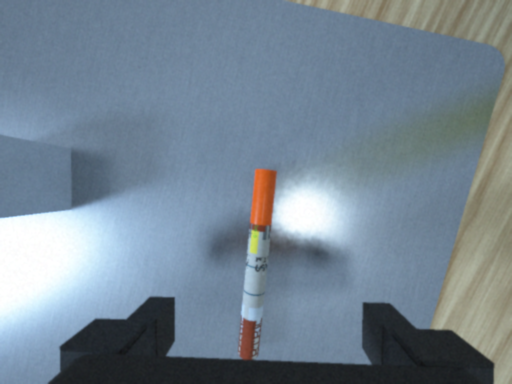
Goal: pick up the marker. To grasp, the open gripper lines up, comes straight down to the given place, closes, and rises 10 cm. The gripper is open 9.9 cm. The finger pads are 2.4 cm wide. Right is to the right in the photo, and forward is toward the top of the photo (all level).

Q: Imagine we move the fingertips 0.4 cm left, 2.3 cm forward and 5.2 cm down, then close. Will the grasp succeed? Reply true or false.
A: true

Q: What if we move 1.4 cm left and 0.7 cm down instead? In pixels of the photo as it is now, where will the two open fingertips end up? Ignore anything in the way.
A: [155, 311] and [330, 316]

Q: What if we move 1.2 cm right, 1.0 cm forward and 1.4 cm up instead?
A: [188, 317] and [403, 324]

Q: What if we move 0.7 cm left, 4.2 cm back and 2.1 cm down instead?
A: [178, 363] and [335, 370]
